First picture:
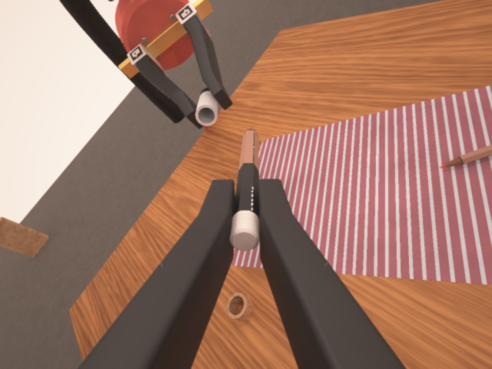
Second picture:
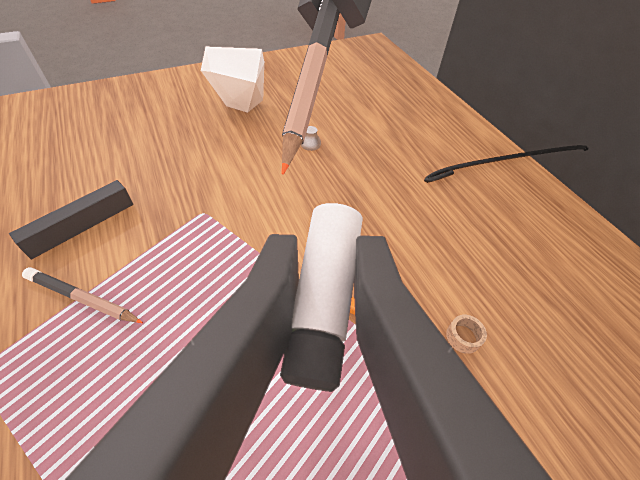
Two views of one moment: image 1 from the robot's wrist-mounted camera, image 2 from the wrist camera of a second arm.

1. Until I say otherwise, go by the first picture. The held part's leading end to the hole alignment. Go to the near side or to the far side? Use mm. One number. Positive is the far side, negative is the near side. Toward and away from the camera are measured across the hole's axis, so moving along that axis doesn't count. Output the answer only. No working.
0
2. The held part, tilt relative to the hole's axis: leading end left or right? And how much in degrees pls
6° right
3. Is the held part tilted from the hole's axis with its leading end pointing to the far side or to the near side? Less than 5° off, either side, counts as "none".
none
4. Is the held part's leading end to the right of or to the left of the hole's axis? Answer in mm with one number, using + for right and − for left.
32
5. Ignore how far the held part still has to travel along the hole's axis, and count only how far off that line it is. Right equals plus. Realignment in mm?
-32 mm
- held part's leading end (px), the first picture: (251, 127)
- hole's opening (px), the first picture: (206, 115)
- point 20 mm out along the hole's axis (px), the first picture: (204, 125)
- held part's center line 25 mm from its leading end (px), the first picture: (250, 140)
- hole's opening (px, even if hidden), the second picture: (337, 216)
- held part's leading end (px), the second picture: (282, 173)
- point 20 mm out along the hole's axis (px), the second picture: (345, 167)
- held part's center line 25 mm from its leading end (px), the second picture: (297, 123)
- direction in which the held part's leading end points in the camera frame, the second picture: [-0.22, 0.92, -0.32]
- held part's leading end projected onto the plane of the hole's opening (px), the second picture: (268, 230)
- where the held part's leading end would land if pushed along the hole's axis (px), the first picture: (248, 115)
